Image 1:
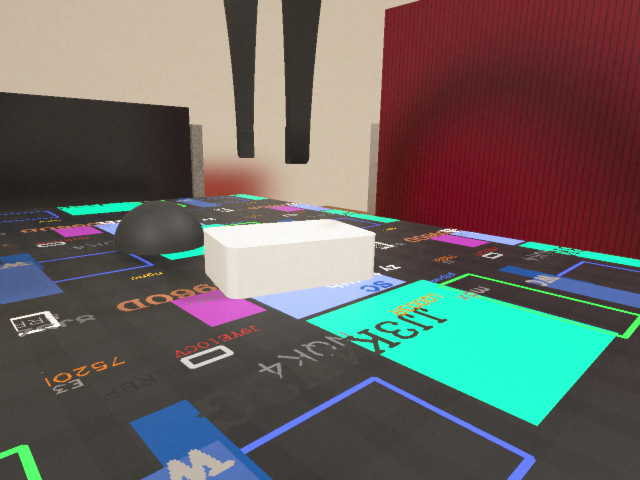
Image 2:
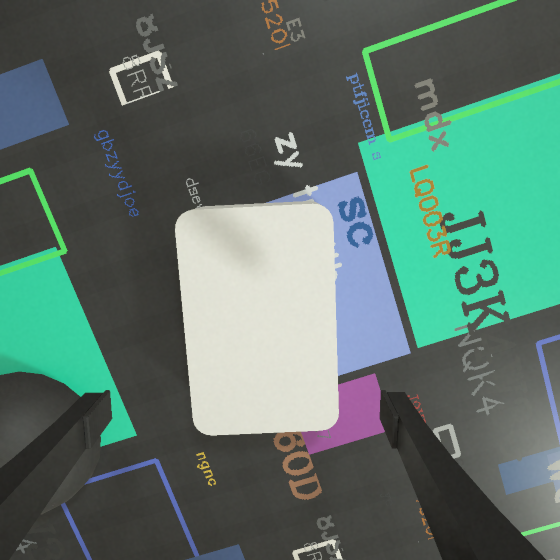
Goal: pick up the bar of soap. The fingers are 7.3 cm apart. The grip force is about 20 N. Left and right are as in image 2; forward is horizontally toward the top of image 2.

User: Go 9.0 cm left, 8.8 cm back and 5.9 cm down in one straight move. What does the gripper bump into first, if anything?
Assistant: The dome
